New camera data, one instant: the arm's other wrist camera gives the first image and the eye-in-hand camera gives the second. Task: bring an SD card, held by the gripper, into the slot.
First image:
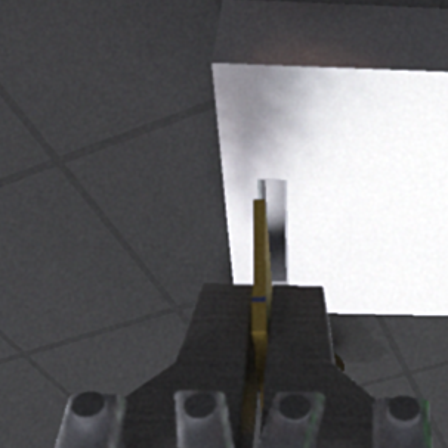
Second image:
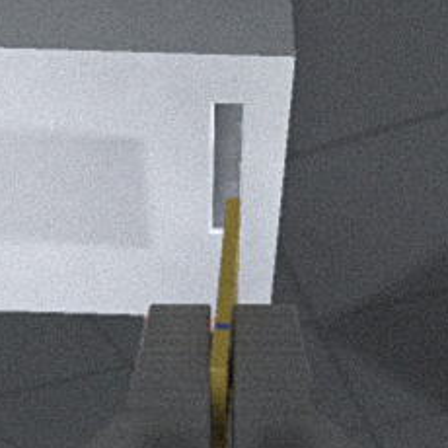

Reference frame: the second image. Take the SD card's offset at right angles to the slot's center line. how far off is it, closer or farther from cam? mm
farther, 6.4 mm

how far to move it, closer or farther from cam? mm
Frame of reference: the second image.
closer, 6.4 mm

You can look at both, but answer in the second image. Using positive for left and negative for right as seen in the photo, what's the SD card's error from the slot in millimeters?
-1.2 mm

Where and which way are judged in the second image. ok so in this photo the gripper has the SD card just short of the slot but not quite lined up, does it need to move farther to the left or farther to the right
farther to the left

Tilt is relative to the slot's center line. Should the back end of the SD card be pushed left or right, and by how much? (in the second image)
Right, 2.9°

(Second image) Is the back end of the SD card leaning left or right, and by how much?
Left, 2.9°

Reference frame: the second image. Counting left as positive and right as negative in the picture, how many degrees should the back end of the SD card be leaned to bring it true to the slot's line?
-2.9°
